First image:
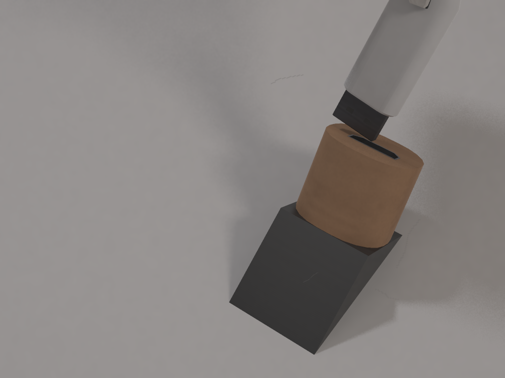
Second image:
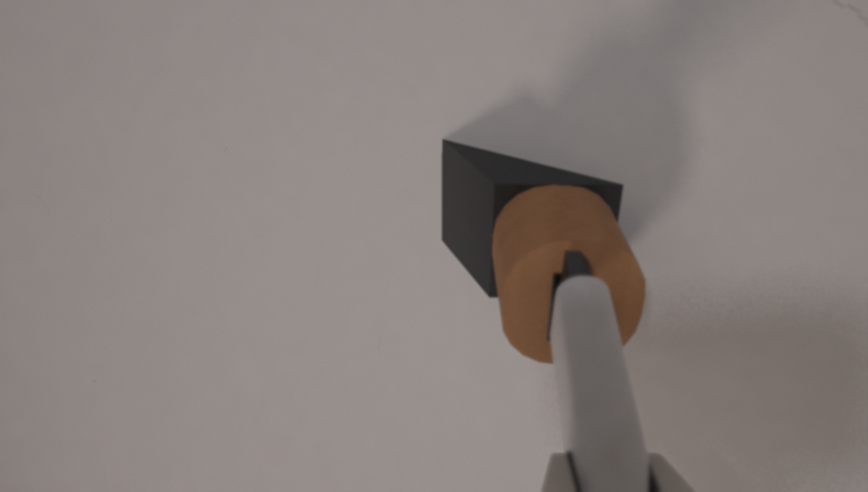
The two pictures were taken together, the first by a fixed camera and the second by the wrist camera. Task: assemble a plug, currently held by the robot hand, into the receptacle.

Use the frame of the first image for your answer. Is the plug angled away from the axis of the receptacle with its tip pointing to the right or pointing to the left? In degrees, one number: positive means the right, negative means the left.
-7
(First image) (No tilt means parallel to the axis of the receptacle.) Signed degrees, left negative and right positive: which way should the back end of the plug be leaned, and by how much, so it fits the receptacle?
-7°
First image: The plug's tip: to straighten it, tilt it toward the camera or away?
Toward, by 5°.
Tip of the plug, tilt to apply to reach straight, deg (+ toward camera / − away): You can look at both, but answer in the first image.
5°
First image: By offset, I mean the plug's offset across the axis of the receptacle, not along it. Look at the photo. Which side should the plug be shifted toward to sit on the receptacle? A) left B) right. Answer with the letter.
B
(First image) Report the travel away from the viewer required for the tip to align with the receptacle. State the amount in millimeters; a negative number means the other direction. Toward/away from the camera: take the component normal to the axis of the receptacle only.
-2.5
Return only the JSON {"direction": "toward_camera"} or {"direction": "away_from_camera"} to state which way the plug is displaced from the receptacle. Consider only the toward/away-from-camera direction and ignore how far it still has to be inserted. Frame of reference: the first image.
{"direction": "away_from_camera"}
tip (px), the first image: (354, 127)
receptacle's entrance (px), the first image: (374, 146)
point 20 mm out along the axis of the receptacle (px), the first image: (402, 81)
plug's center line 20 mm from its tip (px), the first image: (388, 66)
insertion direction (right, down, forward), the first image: [-0.33, 0.88, 0.35]
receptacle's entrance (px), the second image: (565, 307)
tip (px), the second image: (572, 280)
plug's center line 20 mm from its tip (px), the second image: (586, 359)
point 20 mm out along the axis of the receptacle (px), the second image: (585, 375)
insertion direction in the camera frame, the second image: [0.01, -0.48, 0.88]
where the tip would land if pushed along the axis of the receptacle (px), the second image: (570, 273)
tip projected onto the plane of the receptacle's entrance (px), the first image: (351, 134)
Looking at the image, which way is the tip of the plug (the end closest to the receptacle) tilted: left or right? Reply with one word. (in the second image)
right
